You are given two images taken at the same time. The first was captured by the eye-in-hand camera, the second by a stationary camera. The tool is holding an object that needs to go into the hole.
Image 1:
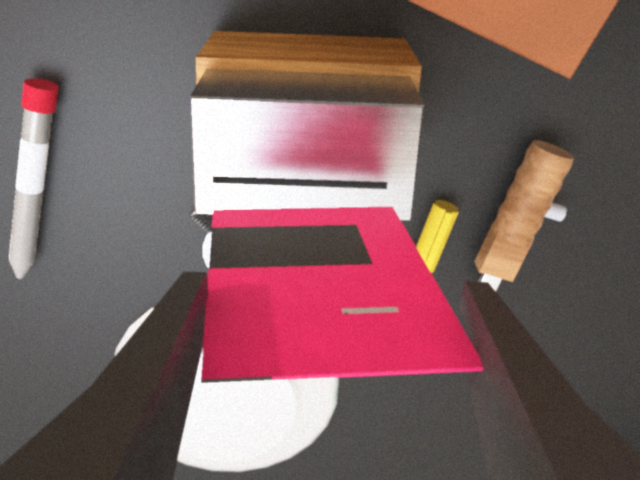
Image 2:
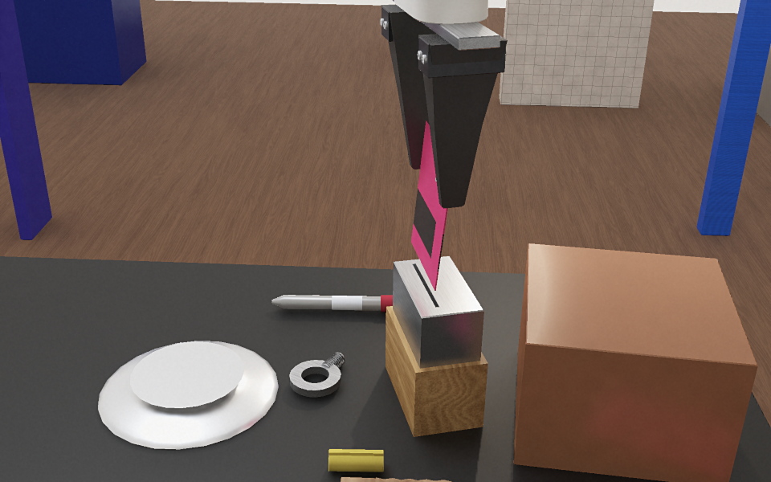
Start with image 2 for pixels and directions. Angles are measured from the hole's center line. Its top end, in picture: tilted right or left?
right

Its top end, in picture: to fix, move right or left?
left

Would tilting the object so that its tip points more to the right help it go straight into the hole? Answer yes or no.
yes

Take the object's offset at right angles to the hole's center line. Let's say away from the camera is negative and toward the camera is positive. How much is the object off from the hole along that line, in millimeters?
+2 mm

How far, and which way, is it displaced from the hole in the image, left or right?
2 mm left

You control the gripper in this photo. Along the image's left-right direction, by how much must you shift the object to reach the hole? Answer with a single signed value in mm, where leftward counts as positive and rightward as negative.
-2 mm

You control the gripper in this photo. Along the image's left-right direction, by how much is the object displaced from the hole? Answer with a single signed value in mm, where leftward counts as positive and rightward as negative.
+2 mm

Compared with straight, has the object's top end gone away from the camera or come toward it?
Toward

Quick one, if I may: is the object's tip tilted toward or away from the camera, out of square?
Away
